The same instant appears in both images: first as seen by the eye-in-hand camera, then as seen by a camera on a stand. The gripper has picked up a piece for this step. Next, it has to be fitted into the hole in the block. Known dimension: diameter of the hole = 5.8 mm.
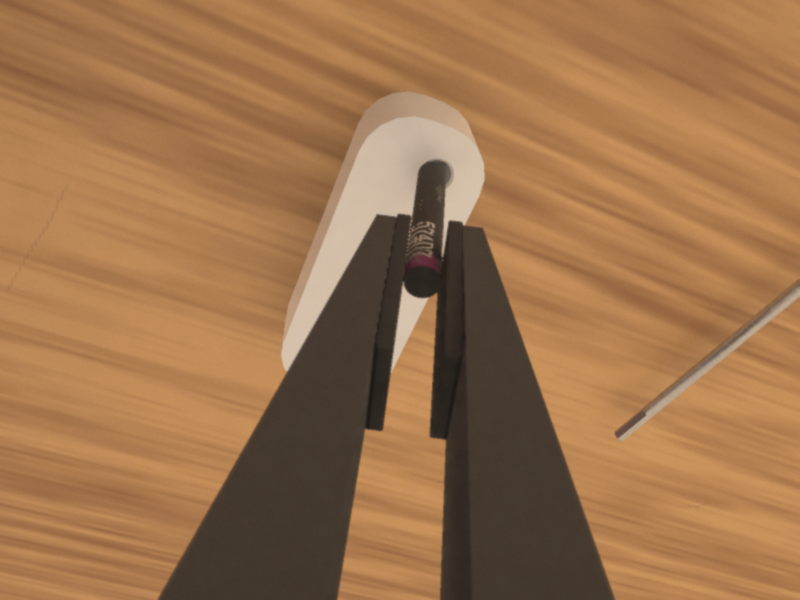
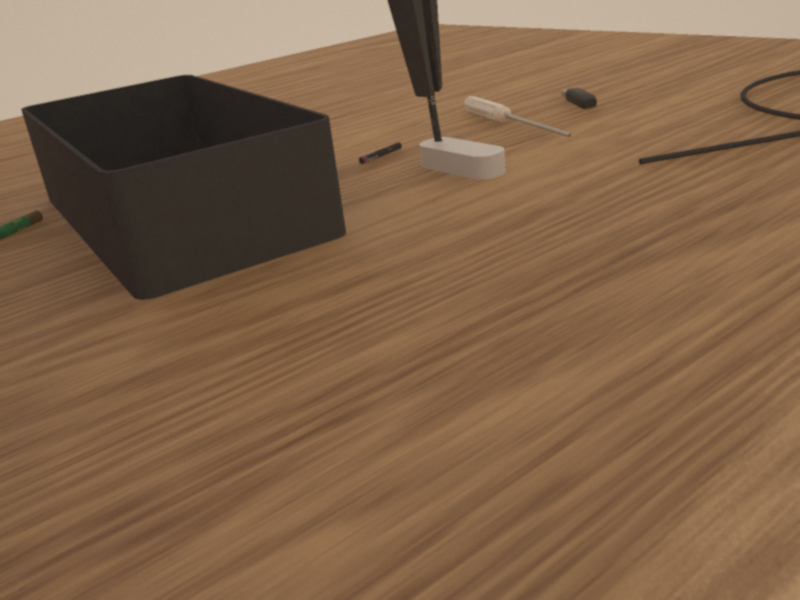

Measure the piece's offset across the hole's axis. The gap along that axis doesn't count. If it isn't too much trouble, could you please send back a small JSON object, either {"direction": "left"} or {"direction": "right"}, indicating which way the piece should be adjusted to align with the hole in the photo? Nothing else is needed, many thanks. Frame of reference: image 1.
{"direction": "right"}
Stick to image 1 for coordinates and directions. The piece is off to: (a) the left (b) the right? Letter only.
a
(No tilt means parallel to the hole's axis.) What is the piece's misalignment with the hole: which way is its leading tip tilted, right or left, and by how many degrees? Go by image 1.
Right, 7 degrees
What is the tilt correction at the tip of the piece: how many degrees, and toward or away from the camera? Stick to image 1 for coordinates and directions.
3° toward the camera
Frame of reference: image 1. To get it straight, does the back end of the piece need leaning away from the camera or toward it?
Away from the camera
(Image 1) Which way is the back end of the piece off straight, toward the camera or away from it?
Toward the camera, by 3°.
